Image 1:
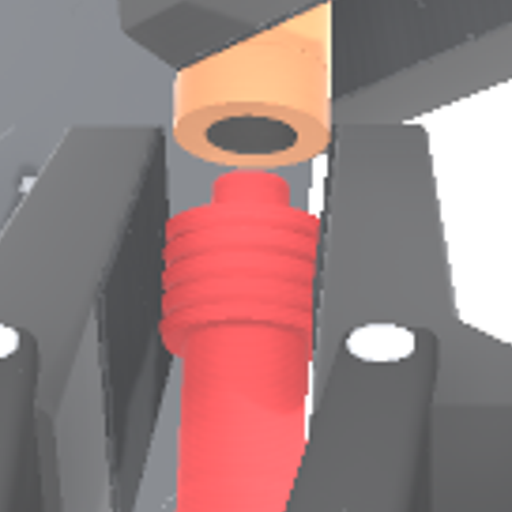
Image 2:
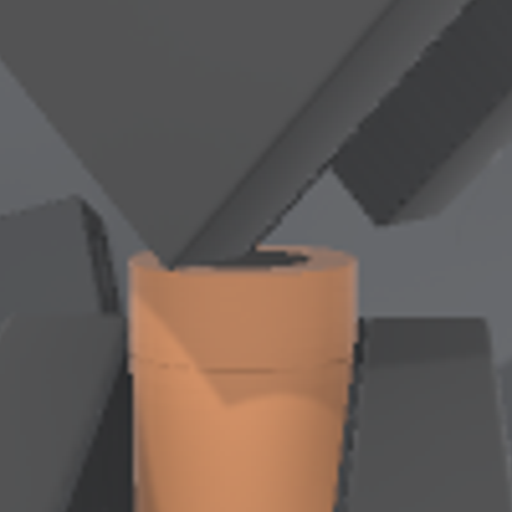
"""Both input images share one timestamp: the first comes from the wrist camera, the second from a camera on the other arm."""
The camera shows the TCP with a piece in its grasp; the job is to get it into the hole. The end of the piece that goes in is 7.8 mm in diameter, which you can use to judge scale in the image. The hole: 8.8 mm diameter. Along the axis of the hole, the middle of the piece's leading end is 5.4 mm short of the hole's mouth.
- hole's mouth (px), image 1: (251, 135)
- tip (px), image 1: (251, 185)
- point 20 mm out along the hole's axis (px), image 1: (245, 323)
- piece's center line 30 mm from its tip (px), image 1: (241, 479)
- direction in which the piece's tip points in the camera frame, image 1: [0.00, -0.93, 0.36]
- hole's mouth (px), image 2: (243, 259)
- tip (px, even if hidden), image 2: (240, 180)
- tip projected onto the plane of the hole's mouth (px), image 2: (241, 259)
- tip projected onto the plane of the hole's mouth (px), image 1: (252, 136)
